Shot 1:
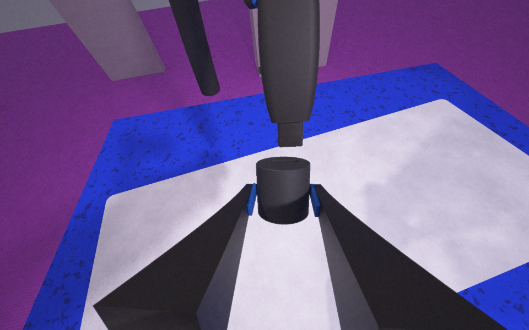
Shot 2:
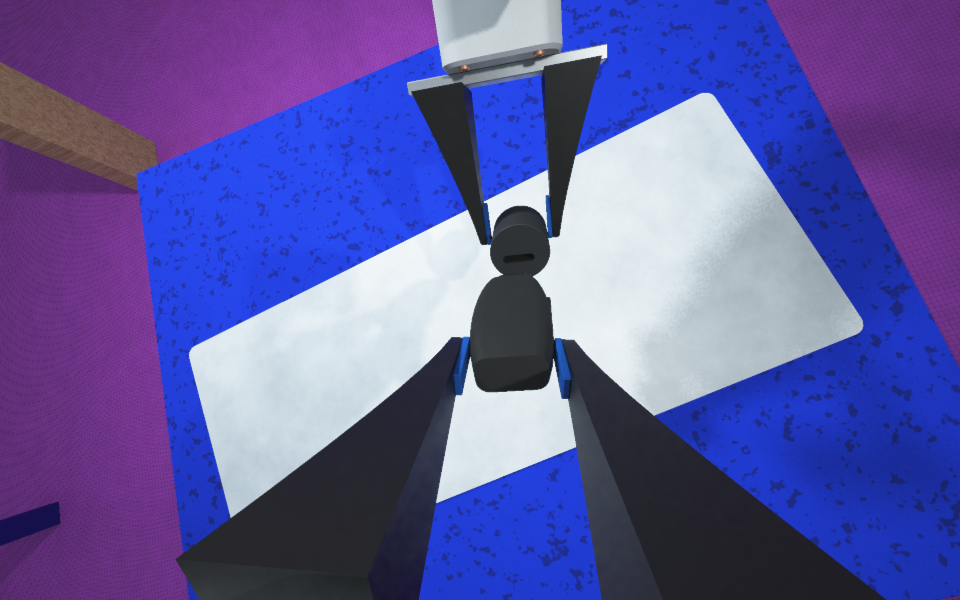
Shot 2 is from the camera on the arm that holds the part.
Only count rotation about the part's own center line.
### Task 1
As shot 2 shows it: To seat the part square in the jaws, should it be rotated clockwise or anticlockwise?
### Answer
clockwise
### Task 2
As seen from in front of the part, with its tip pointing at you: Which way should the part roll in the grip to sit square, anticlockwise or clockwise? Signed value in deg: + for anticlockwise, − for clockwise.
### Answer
6
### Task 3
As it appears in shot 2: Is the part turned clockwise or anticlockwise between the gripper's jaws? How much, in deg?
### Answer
anticlockwise, 6°
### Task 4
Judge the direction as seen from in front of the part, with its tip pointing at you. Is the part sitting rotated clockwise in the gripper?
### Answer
yes
